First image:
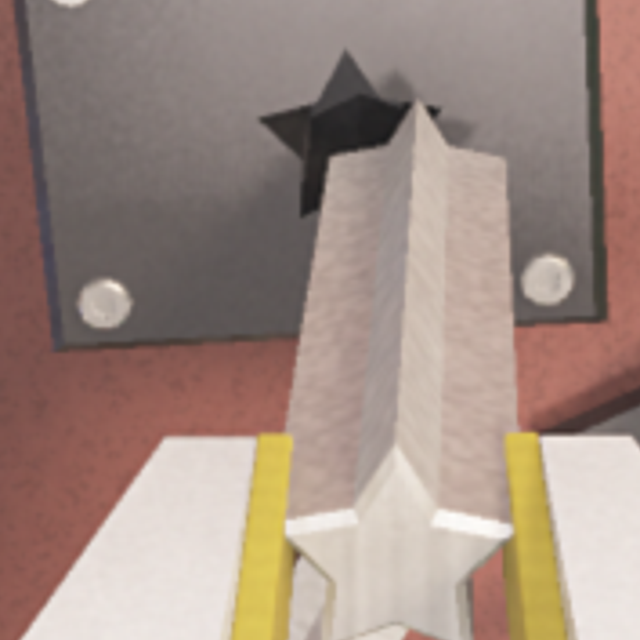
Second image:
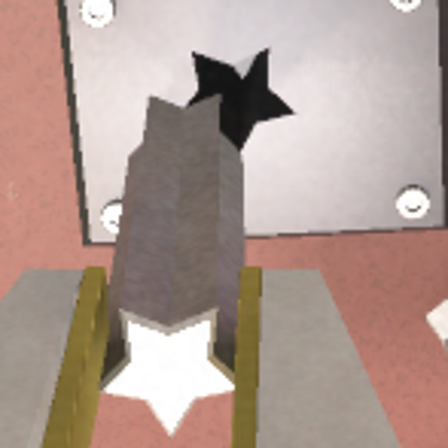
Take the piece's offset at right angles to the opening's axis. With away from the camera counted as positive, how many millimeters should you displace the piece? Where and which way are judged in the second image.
-1.2 mm
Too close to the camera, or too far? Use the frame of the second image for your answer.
Too far.
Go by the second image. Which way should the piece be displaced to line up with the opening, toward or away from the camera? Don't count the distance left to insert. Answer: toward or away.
toward
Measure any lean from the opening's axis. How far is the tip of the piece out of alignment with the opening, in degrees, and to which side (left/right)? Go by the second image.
2 degrees, left
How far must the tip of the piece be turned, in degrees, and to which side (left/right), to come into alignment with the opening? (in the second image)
2 degrees, right
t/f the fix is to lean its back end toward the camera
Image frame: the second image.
false
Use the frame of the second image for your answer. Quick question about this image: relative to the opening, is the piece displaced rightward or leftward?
It's displaced leftward.
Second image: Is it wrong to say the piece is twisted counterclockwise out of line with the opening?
Yes
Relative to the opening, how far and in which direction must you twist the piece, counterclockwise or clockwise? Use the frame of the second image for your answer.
Twist it 3° counterclockwise.
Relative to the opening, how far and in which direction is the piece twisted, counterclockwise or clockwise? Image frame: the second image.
It's twisted 3° clockwise.
